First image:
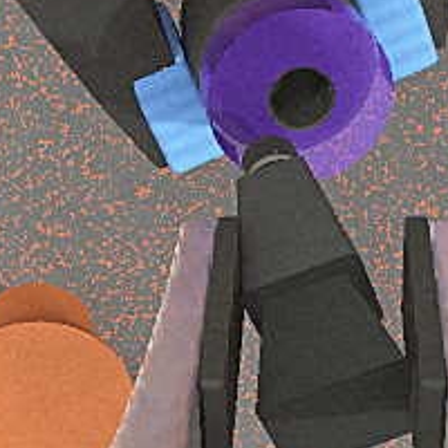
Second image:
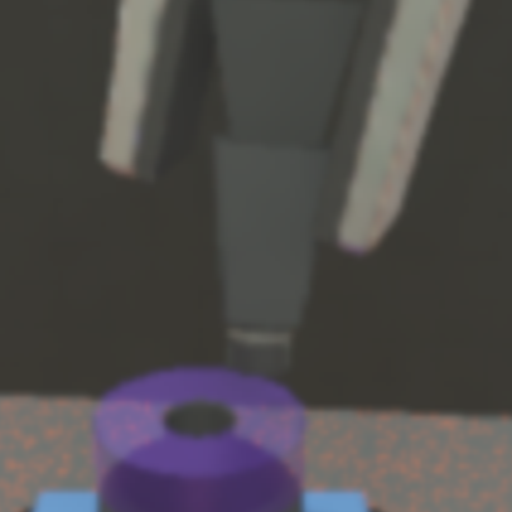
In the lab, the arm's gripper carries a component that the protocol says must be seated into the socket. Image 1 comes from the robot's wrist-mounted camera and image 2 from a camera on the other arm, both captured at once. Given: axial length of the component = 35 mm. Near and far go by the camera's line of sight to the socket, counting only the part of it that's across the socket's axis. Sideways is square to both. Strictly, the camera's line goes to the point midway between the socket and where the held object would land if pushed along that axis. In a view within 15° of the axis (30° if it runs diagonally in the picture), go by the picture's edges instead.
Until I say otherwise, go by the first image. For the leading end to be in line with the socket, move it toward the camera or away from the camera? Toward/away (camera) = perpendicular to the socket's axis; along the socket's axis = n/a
Toward
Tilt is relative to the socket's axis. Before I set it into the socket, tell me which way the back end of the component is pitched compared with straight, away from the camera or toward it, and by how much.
Away from the camera by 15°
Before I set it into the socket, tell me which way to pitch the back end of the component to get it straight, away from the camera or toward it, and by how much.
Toward the camera by 15°
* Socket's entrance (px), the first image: [301, 99]
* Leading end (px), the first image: [268, 154]
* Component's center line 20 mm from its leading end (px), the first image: [309, 293]
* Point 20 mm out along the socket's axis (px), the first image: [342, 185]
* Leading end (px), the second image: [257, 371]
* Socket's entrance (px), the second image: [199, 418]
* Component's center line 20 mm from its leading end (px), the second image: [272, 162]
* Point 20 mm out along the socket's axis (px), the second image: [198, 222]
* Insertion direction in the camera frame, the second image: [0.00, 0.93, 0.36]
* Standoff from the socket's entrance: 3.7 mm
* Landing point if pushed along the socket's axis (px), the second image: [257, 405]
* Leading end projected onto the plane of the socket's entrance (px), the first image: [262, 139]
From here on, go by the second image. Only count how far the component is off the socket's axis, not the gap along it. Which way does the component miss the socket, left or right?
right
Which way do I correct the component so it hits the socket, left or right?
left
